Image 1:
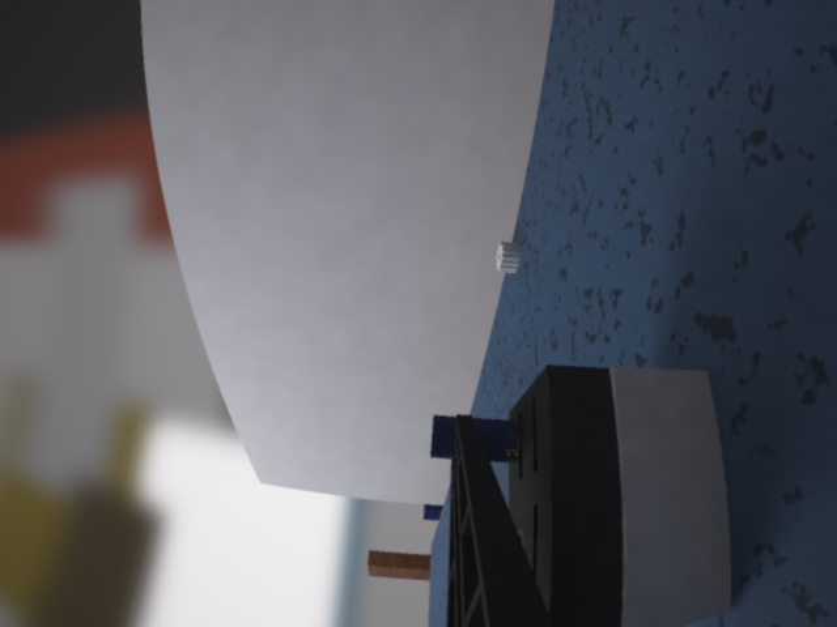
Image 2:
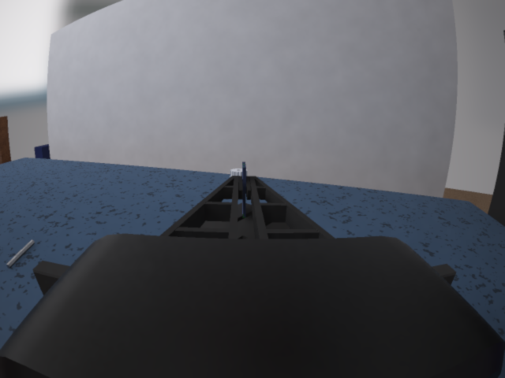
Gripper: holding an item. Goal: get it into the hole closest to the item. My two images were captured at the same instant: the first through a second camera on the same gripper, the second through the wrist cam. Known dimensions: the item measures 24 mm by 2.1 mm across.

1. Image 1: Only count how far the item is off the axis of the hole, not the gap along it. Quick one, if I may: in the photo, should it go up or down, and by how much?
Down, 1.8 mm

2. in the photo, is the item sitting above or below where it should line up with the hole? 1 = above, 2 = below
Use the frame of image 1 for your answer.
1

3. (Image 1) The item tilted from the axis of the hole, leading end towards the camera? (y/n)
Yes

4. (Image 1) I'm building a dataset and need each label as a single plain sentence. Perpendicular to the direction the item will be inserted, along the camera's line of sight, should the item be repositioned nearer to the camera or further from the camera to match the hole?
It should be repositioned nearer to the camera.

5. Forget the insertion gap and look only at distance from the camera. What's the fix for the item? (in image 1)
Move it toward the camera.

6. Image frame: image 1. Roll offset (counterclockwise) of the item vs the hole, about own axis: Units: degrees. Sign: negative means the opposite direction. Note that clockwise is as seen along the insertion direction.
38

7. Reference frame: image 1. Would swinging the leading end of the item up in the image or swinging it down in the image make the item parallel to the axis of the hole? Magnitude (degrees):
Up, 1°
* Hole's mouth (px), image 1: (520, 445)
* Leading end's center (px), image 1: (515, 440)
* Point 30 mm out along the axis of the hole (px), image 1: (440, 441)
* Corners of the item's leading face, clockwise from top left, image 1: (512, 420), (520, 458), (518, 463), (511, 424)
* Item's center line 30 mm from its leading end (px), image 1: (437, 435)
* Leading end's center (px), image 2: (243, 211)
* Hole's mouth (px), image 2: (246, 215)
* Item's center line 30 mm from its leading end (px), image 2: (244, 167)
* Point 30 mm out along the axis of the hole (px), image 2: (247, 170)
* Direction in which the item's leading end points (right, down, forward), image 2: [-0.01, 0.97, 0.25]
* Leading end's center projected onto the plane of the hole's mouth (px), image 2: (243, 212)
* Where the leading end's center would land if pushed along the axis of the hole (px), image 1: (517, 440)

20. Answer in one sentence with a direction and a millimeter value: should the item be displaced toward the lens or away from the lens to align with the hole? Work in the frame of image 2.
It should be displaced 4.8 mm toward the lens.
